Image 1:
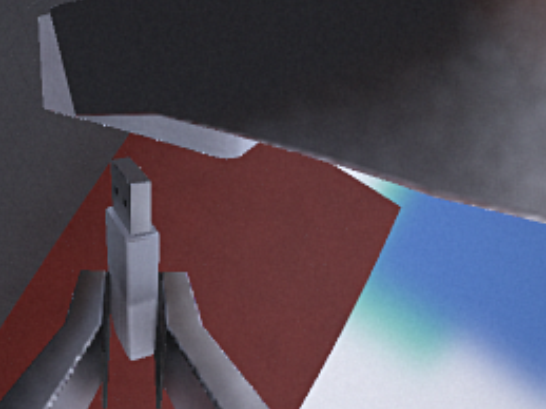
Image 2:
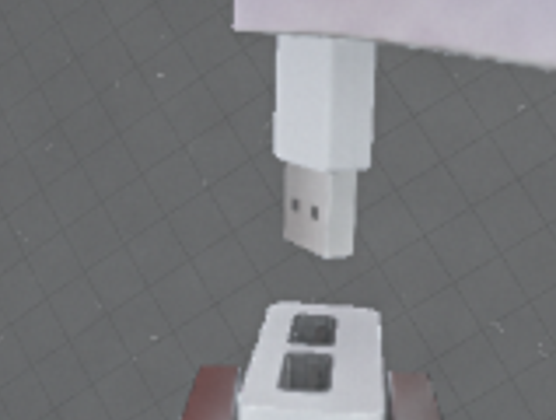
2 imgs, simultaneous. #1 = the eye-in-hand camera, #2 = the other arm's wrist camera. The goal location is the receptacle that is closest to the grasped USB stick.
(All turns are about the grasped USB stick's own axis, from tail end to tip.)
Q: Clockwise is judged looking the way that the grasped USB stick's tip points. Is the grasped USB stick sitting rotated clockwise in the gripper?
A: yes
